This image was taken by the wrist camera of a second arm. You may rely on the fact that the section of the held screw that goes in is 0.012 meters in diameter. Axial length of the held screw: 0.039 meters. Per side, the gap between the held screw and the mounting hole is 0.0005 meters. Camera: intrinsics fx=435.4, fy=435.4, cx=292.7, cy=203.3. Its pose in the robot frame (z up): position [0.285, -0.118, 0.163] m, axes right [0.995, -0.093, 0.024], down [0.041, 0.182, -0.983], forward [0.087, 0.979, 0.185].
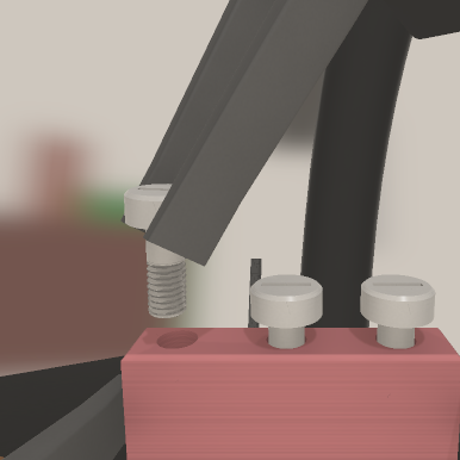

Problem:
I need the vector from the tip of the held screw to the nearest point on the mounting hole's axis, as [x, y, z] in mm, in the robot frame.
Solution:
[2.7, -0.1, 0.1]

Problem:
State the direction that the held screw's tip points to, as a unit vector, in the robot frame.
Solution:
[0.02, 0.39, -0.92]

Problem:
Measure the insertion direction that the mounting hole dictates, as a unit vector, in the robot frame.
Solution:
[0.05, 0.33, -0.94]

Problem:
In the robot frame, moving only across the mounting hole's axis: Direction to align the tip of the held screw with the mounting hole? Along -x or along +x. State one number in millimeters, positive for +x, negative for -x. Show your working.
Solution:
Move right ≈ 2.6 mm, along [0.98, 0.17, 0.12]
Move farther from the camera ≈ -0.6 mm, along [-0.20, 0.93, 0.31]
x: 2.6 × 0.98 + -0.6 × -0.2 = 2.7 mm
Final answer: 2.7

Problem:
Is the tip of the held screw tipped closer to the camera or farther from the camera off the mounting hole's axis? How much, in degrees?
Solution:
4 degrees farther

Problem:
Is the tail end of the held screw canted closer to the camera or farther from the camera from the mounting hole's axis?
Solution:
Closer
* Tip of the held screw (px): (167, 310)
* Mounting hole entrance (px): (177, 339)
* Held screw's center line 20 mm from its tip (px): (166, 250)
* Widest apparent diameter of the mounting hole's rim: 42 px
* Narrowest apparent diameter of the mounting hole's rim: 18 px
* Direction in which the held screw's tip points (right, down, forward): [-0.04, 0.98, 0.21]
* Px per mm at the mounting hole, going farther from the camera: 1.4
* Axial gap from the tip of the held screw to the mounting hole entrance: 9.8 mm
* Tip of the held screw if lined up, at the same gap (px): (176, 310)
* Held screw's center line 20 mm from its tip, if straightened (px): (164, 249)
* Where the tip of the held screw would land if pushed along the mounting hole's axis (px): (169, 339)
